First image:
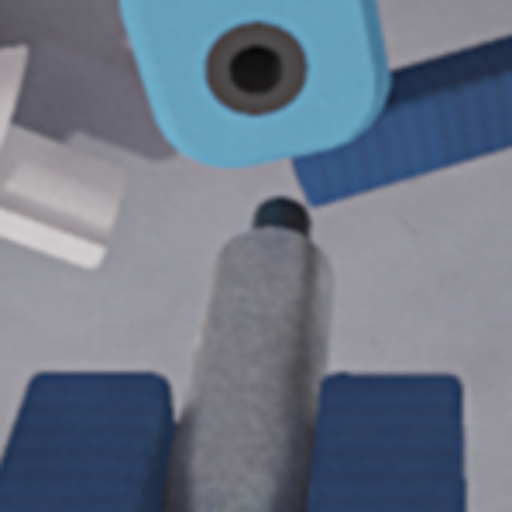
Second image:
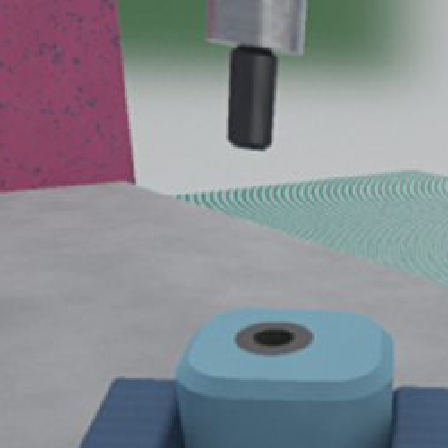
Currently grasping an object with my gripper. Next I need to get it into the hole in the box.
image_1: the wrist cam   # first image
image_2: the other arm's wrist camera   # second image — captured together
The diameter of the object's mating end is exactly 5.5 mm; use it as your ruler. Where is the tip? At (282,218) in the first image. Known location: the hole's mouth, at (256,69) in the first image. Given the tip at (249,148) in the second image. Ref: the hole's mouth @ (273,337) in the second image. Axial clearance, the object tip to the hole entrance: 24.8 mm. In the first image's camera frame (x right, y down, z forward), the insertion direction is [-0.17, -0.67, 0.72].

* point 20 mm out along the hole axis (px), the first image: (275,173)
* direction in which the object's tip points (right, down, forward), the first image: [0.01, -0.63, 0.78]
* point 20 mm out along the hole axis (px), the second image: (265,190)
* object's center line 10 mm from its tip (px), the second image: (254,57)
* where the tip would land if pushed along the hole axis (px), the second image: (261,336)
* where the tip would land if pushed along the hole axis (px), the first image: (258,85)
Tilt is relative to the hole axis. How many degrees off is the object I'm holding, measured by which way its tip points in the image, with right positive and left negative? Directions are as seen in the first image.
10°
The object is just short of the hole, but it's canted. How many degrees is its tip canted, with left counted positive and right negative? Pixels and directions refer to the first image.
-10°
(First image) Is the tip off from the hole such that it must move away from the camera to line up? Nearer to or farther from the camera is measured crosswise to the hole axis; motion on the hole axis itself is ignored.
no
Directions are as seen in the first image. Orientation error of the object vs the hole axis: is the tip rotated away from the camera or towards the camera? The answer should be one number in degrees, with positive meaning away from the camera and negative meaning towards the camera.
5
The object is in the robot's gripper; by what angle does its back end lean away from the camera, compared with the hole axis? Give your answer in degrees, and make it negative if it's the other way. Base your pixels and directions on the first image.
-5
